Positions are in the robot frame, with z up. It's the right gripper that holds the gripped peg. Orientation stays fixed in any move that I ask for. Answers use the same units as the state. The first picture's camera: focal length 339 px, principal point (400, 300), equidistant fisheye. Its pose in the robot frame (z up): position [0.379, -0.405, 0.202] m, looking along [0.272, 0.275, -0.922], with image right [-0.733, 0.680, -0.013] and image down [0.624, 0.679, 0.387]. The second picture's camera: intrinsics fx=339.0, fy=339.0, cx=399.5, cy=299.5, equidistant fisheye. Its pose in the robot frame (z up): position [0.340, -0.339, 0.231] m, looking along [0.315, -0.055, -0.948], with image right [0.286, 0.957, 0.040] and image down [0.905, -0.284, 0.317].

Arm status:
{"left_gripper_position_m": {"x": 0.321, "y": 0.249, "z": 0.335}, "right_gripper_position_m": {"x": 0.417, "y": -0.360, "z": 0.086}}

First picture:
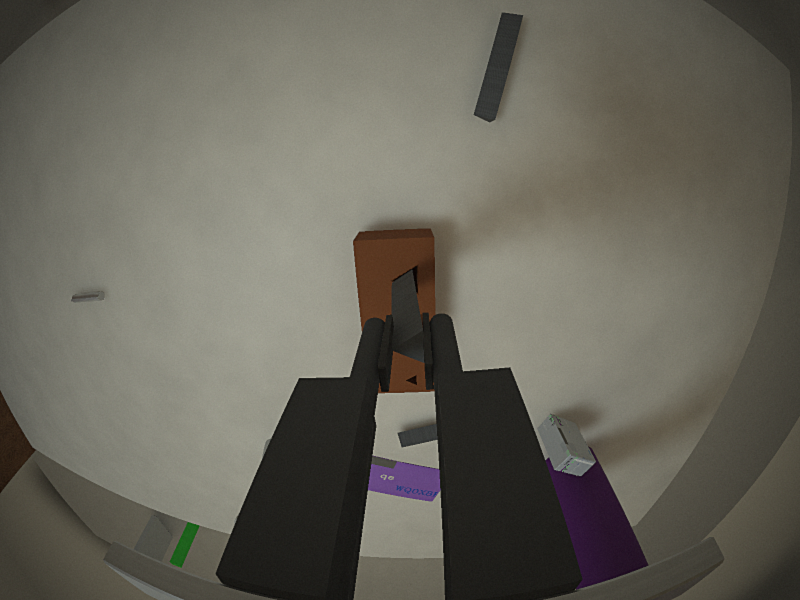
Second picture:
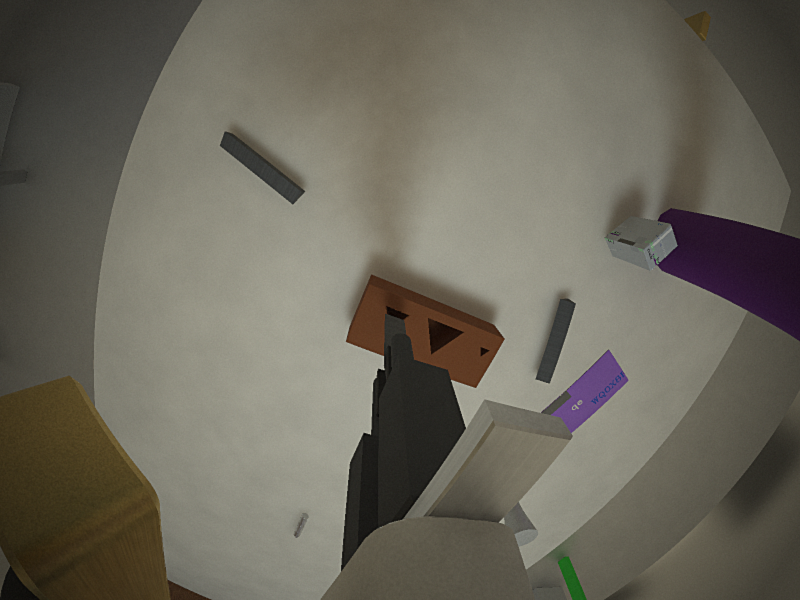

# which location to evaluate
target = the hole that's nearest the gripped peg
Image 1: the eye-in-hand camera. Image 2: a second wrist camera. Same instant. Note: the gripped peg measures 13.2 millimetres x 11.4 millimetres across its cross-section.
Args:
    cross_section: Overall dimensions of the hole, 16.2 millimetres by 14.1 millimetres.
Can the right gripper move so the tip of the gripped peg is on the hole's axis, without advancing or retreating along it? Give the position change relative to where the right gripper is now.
{"x": -0.001, "y": 0.002, "z": 0.000}
